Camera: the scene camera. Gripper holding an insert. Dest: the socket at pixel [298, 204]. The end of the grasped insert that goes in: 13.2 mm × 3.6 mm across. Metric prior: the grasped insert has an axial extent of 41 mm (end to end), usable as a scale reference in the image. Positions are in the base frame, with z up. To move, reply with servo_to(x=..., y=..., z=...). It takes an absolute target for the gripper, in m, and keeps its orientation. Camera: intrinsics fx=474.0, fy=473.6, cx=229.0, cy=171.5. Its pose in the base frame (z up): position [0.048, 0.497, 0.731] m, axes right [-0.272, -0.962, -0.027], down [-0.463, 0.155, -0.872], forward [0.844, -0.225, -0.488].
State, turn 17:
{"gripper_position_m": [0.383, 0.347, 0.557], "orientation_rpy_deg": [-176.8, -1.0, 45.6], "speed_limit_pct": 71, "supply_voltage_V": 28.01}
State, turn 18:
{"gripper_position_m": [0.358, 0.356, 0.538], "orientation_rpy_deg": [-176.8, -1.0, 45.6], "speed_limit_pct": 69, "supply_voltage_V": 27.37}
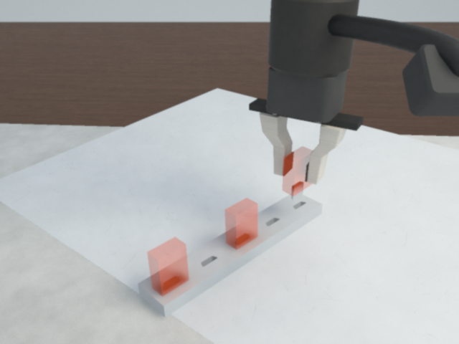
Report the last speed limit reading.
69%
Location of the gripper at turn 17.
[0.383, 0.347, 0.557]
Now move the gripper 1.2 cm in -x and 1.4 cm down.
servo_to(x=0.346, y=0.356, z=0.524)
